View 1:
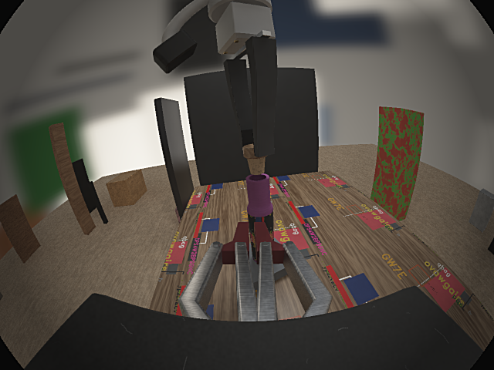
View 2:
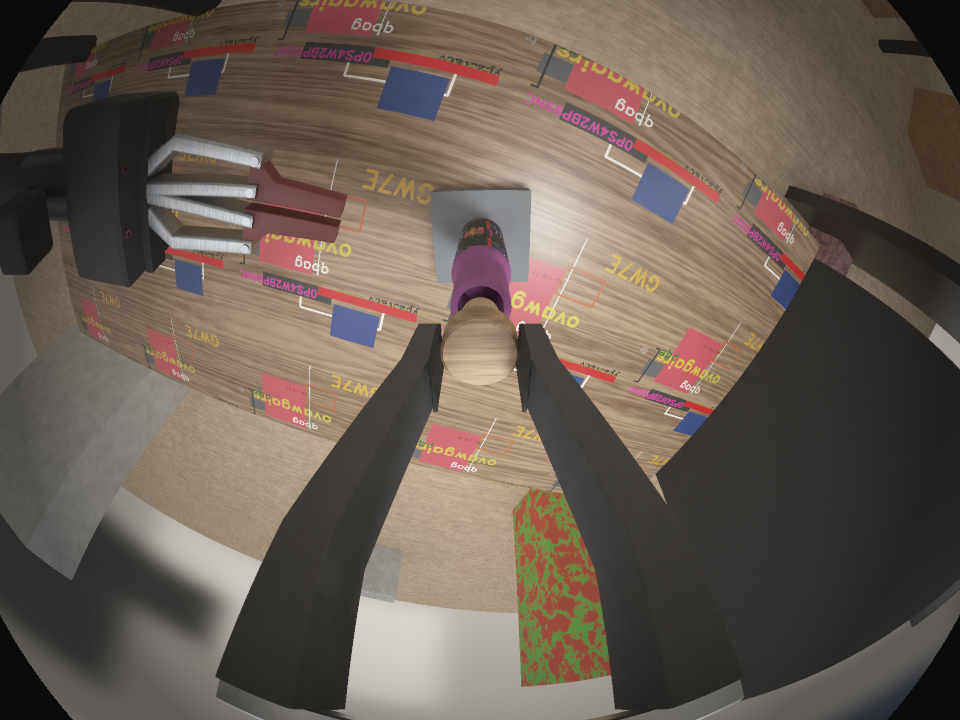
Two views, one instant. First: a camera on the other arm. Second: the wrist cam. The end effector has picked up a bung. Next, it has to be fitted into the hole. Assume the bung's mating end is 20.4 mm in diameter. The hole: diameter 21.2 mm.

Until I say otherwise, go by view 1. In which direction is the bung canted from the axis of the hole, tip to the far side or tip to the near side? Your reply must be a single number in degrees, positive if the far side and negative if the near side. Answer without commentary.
0
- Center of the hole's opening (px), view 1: (257, 177)
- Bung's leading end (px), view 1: (257, 172)
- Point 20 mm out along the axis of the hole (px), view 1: (256, 161)
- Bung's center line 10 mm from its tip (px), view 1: (256, 164)
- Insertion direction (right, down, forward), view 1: [0.10, 0.92, 0.38]
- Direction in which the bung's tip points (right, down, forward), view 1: [0.10, 0.92, 0.38]
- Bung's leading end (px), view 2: (480, 314)
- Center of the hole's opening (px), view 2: (481, 307)
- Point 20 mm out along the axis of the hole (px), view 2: (480, 329)
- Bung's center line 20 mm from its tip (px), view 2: (480, 337)
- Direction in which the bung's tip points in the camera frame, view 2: [0.01, -0.57, 0.82]
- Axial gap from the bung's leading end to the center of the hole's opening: 6.1 mm
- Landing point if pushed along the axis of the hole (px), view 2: (480, 308)
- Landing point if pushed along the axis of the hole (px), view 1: (257, 177)
